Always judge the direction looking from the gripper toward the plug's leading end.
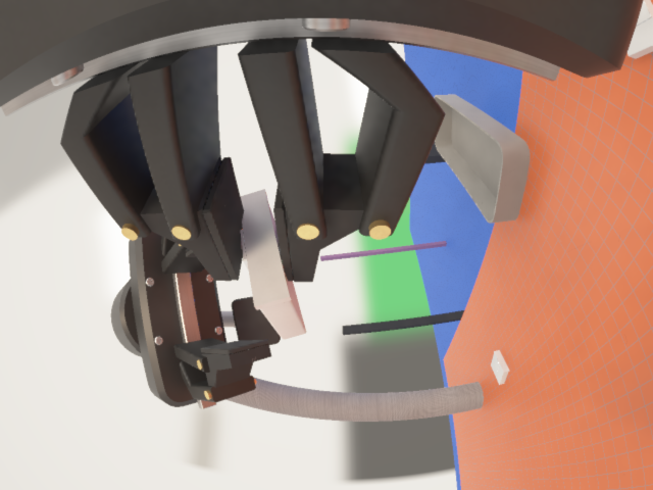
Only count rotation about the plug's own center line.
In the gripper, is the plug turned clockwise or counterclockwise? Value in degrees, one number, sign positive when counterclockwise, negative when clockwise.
15
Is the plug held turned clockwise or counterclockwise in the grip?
counterclockwise
